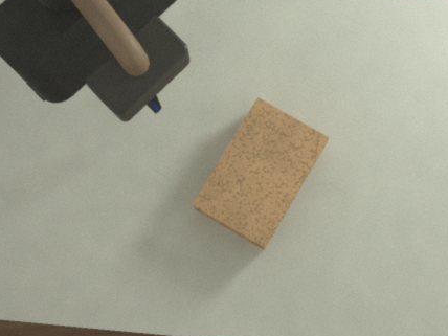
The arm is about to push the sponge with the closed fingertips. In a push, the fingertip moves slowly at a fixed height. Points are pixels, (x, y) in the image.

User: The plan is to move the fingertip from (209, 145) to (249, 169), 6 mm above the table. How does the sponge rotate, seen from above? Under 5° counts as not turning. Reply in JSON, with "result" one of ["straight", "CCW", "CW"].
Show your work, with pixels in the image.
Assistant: In the image, it goes mostly right.
The center of mass is at (261, 174).
The push's line passes through the center of mass.
Pushing right, through the center of mass, slides it with almost no turn.
Answer: {"result": "straight"}
